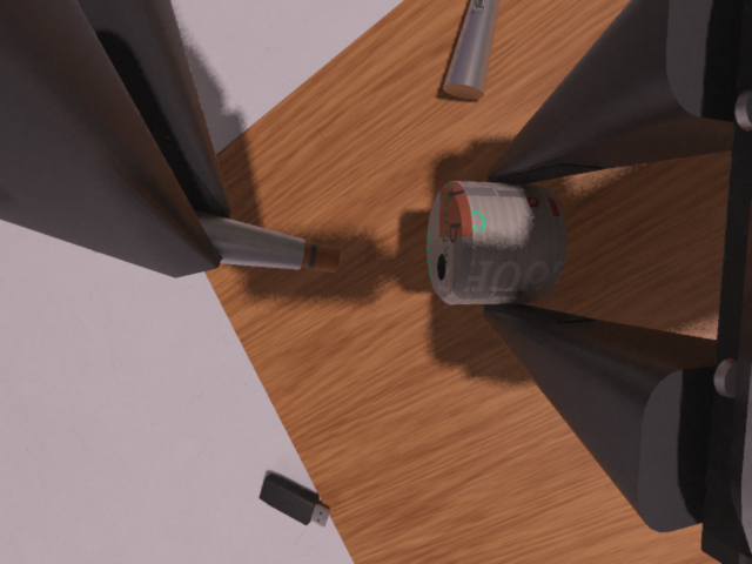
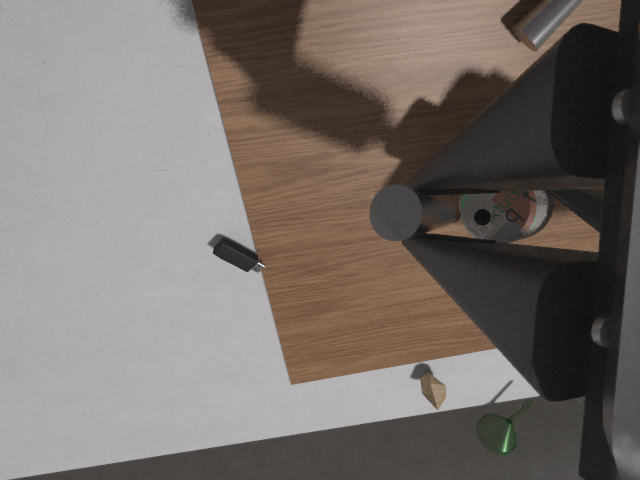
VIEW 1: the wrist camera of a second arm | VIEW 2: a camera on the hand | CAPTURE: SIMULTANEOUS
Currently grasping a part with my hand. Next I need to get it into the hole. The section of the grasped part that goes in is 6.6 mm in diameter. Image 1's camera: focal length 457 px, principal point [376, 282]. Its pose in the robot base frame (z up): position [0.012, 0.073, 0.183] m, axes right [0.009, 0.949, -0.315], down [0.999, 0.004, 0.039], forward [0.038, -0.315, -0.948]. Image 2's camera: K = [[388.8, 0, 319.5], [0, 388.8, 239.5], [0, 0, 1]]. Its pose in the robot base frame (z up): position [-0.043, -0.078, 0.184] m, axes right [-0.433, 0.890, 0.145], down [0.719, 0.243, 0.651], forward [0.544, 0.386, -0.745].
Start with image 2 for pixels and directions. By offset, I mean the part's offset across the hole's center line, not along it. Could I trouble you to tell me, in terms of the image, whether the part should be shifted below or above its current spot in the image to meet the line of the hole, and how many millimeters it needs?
Below, 2 mm
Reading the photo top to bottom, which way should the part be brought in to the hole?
Toward the bottom
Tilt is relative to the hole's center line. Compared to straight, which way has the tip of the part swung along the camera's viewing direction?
Away from the camera
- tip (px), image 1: [336, 260]
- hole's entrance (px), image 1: [441, 267]
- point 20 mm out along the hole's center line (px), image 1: [369, 266]
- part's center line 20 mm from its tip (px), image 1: [259, 247]
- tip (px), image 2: [452, 215]
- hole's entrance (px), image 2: [482, 217]
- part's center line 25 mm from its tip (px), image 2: [431, 214]
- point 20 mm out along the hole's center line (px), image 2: [462, 219]
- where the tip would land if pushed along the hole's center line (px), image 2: [482, 212]
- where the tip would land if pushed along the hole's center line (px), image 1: [439, 260]
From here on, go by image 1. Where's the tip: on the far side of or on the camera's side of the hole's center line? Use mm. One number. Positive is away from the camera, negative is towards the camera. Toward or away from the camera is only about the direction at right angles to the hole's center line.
1
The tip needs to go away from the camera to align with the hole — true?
no
